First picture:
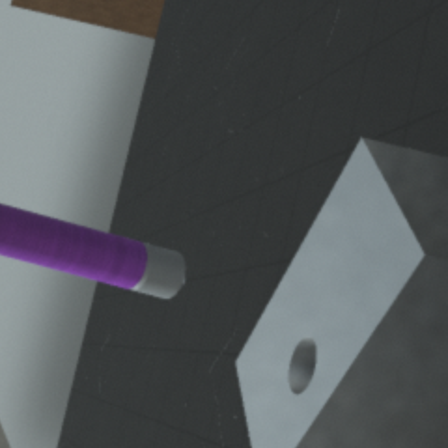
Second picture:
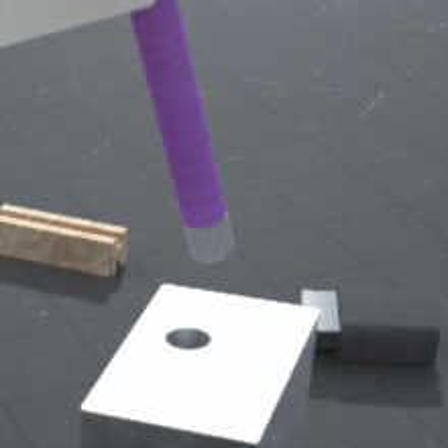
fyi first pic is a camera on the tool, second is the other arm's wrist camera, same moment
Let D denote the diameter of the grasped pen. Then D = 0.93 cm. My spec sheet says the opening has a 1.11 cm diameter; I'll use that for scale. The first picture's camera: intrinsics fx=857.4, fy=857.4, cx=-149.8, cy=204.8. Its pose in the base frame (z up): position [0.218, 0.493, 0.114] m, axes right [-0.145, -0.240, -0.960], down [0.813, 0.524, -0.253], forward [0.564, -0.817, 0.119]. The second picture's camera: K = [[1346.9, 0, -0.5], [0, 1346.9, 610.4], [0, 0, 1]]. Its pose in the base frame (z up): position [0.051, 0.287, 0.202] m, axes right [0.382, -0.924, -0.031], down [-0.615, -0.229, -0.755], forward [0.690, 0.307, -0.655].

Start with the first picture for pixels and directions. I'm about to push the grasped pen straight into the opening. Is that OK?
No. Swing the grasped pen's tail end 17.0° farther from the camera, pivoting on its leading end. Move the grasped pen 10.1 mm down in the image. Then slide it straight in.
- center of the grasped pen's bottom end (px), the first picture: (175, 276)
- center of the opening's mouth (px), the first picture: (302, 365)
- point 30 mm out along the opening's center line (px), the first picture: (142, 322)
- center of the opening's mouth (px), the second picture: (188, 338)
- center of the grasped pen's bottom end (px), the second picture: (213, 252)
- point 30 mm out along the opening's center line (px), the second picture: (196, 215)
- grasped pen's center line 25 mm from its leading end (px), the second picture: (187, 146)
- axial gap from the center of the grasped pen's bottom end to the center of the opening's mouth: 26.1 mm
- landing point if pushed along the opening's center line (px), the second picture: (205, 360)
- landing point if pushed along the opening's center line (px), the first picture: (314, 312)
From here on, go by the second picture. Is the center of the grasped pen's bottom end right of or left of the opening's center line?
right
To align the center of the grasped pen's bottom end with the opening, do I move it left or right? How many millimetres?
4.2 mm left
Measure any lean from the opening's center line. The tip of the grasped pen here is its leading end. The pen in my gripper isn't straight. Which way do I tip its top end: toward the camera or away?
Away from the camera.
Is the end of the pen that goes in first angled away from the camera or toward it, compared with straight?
away
